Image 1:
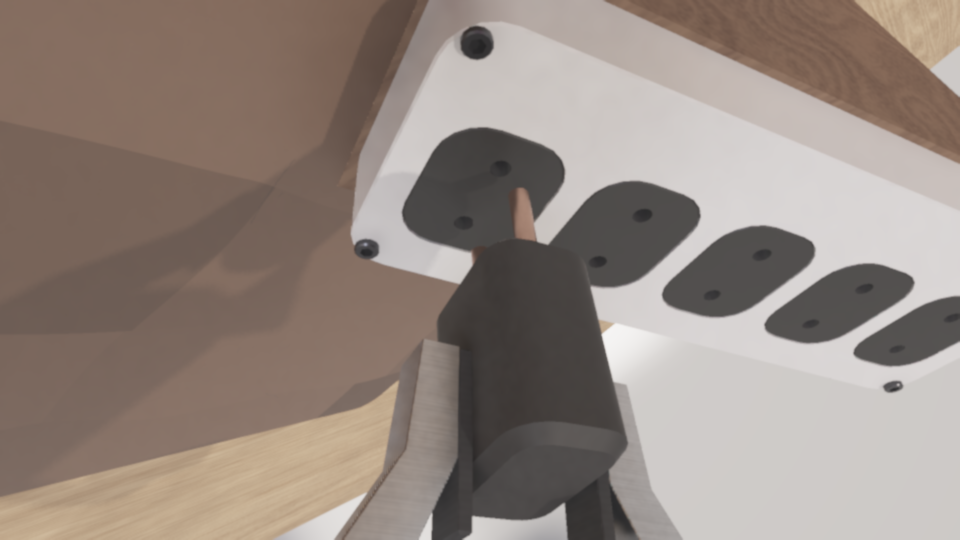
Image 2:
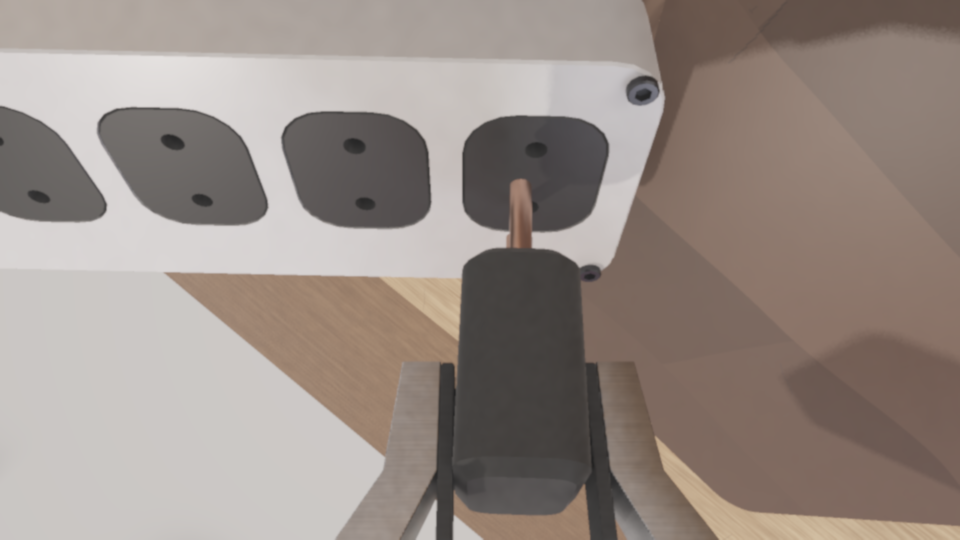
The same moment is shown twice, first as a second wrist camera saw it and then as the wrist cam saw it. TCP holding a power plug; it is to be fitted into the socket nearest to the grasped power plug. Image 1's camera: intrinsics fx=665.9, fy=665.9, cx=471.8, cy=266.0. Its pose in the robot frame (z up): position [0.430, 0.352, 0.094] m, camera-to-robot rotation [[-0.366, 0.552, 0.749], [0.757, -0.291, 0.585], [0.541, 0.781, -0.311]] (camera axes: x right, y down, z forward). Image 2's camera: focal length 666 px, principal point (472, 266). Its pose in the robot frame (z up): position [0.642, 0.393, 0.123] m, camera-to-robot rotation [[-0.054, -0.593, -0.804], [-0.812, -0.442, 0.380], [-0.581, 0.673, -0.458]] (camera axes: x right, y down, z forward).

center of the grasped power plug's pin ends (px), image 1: (498, 223)
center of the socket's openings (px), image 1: (481, 197)
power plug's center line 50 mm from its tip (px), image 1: (526, 431)
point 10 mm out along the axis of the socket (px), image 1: (483, 230)
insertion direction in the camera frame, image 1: [-0.04, -0.78, 0.62]
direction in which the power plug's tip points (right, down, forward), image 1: [-0.07, -0.76, 0.65]
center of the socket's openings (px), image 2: (532, 180)
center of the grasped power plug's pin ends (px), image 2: (517, 211)
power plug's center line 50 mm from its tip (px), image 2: (518, 441)
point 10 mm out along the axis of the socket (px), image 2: (533, 216)
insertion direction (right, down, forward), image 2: [0.02, -0.83, 0.55]
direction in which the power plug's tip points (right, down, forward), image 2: [0.03, -0.86, 0.51]
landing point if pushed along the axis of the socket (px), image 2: (517, 183)
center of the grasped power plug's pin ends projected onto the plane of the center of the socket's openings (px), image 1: (496, 197)

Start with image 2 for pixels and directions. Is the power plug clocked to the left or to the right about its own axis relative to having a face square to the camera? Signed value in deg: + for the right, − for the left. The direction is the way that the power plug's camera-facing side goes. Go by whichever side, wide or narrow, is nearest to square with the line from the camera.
3

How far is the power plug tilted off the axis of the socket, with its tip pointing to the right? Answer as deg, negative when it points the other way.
1

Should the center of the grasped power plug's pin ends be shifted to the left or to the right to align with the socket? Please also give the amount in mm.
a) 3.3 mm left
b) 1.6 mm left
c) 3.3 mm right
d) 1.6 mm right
c

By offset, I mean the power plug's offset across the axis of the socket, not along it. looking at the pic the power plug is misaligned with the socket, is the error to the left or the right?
to the left

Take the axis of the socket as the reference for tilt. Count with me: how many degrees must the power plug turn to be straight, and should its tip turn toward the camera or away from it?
3 degrees, away from the camera.

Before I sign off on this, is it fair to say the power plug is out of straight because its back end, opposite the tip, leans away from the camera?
Yes

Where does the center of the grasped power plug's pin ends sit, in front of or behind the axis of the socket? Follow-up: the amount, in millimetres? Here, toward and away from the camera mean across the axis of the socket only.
behind, 0.8 mm

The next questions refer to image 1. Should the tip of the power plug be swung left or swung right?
It should be swung right.

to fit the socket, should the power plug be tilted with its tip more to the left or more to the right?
right
